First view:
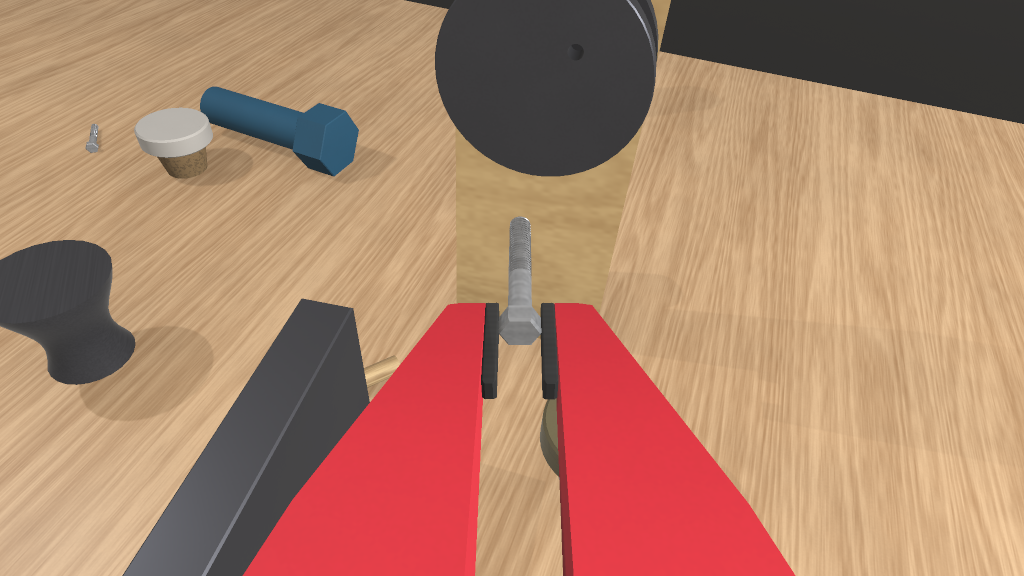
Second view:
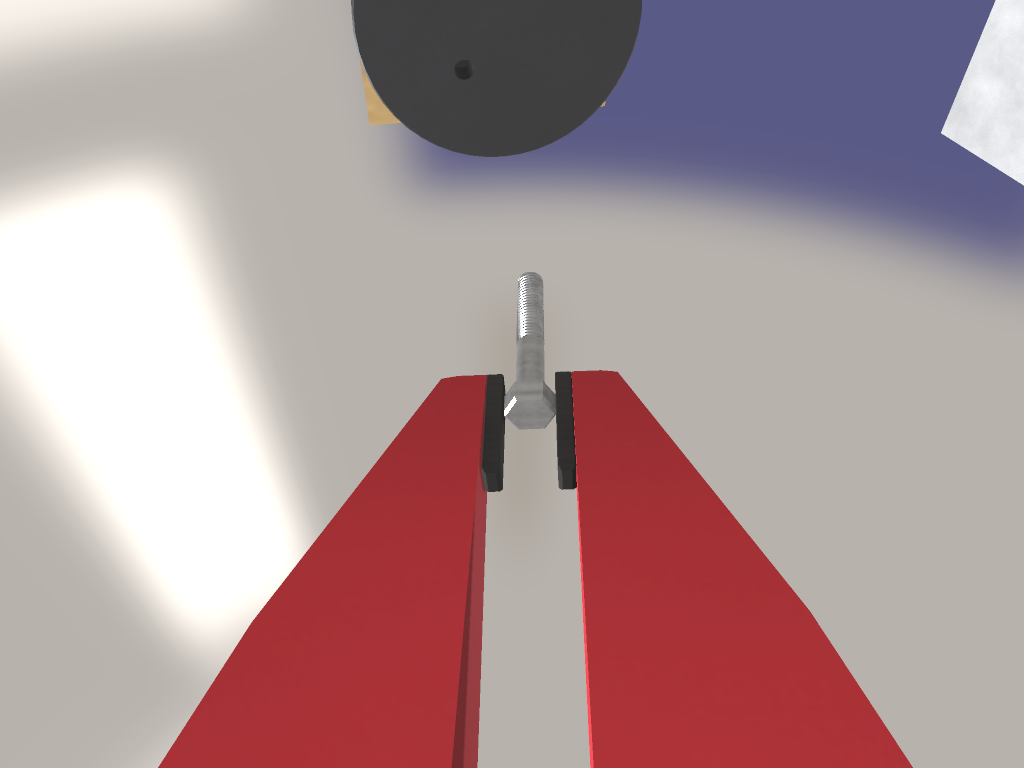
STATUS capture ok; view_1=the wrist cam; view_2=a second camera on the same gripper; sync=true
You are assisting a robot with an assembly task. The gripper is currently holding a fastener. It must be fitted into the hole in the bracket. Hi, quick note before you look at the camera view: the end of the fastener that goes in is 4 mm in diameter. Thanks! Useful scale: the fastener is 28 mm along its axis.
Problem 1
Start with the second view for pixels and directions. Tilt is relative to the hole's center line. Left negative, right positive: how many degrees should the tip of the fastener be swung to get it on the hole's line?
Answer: -10°
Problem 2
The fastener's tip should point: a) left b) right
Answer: a
